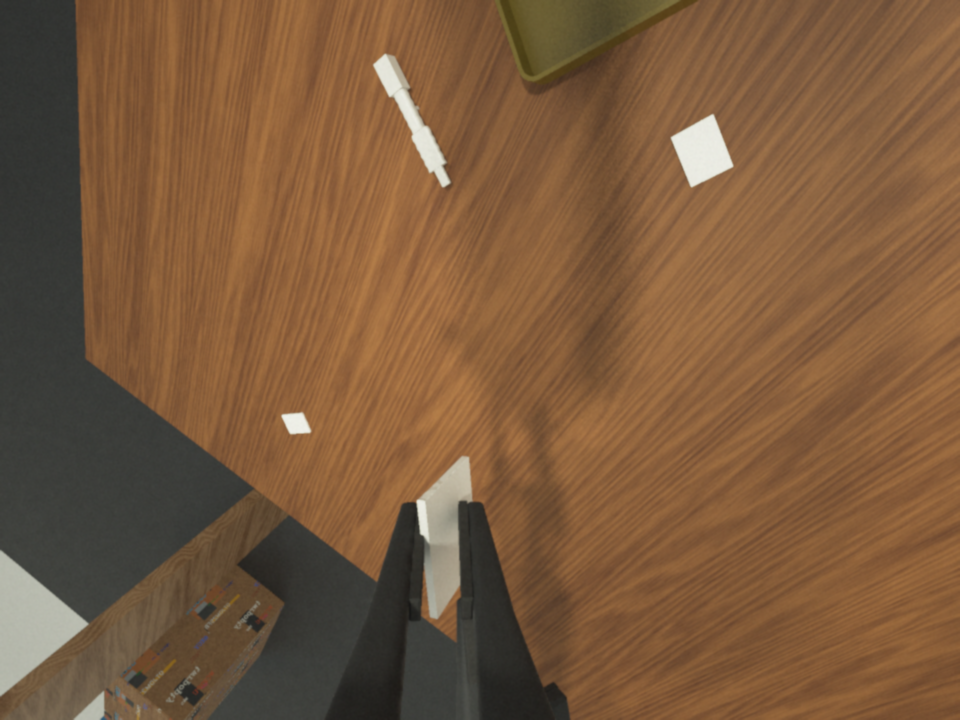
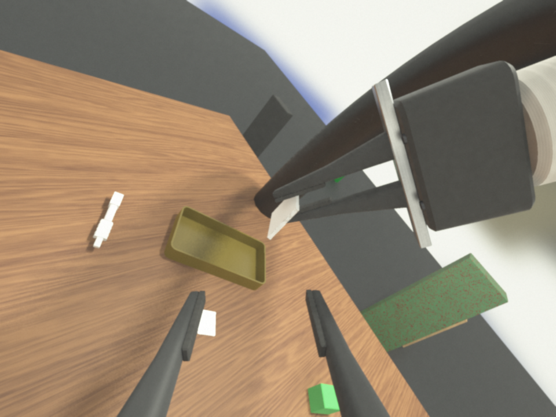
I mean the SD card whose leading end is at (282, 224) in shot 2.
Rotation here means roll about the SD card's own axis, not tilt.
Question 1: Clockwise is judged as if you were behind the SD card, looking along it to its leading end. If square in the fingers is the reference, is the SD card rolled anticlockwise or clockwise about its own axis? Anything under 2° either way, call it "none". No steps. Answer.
Clockwise
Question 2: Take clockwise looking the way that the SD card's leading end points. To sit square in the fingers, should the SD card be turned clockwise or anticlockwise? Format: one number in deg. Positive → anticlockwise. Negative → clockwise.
27
